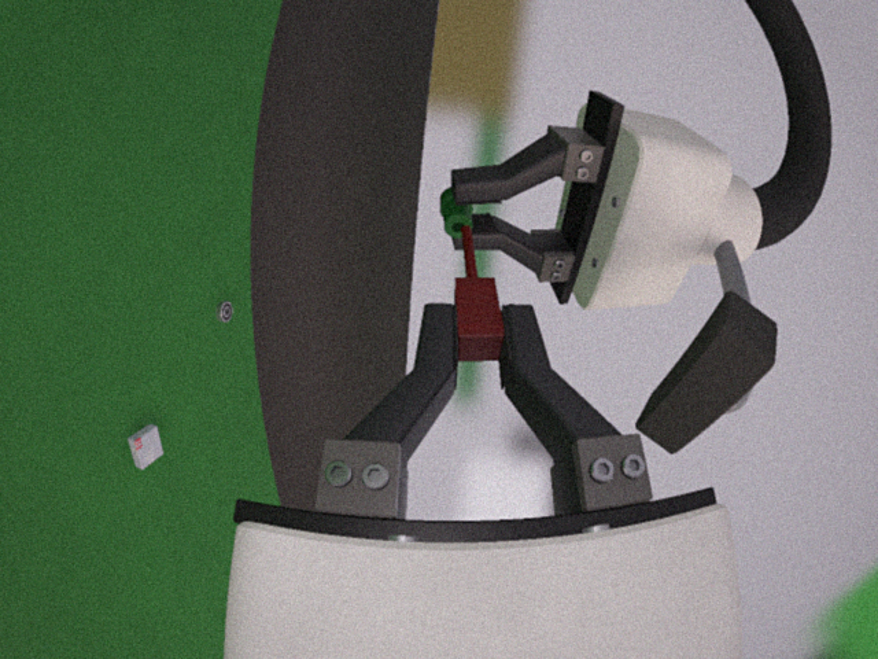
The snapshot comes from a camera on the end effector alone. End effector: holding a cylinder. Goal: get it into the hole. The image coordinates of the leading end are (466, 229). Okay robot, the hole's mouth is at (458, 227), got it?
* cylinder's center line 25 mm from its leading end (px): (470, 267)
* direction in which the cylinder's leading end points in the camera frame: [-0.01, -0.77, 0.64]
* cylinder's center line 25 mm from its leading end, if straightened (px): (470, 267)
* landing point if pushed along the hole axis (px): (466, 228)
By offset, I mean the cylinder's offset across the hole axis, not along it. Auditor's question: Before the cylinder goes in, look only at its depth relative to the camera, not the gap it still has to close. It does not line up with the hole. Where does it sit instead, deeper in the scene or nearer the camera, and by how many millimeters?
Deeper in the scene, 1.1 mm
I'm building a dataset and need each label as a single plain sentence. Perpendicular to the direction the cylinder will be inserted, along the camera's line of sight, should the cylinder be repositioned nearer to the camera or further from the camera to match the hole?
It should be repositioned nearer to the camera.
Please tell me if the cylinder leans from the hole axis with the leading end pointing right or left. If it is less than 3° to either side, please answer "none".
none
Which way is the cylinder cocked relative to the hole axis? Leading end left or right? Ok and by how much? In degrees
0°
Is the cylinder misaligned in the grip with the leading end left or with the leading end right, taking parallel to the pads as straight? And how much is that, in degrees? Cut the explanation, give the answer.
2° left
